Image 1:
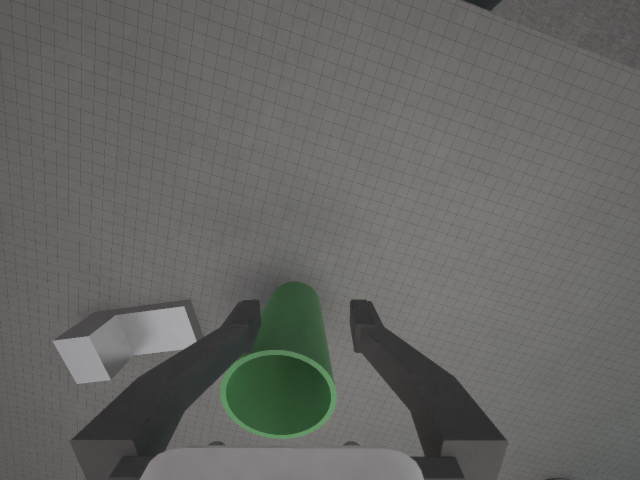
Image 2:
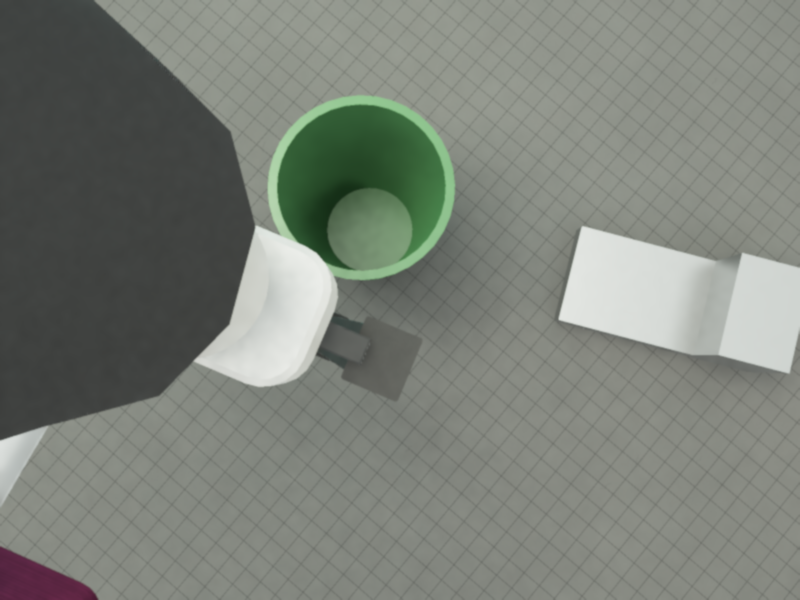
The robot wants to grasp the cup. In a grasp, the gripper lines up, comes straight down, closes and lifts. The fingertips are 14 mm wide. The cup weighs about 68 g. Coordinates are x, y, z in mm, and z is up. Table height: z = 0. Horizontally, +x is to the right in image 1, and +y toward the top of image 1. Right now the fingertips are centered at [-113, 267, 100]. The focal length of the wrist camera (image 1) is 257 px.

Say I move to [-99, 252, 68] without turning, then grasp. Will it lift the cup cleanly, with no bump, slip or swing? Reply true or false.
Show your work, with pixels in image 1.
Open fingertips: [292, 304] and [364, 304]
Their height above the table: 68 mm
Way in: a finger hits the cup at [271, 352].
Answer: false

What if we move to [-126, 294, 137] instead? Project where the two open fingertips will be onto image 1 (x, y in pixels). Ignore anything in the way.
[204, 307] and [331, 307]

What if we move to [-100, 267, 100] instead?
[283, 312] and [372, 312]

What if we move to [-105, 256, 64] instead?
[284, 296] and [355, 296]

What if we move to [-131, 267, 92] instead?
[234, 303] and [319, 303]
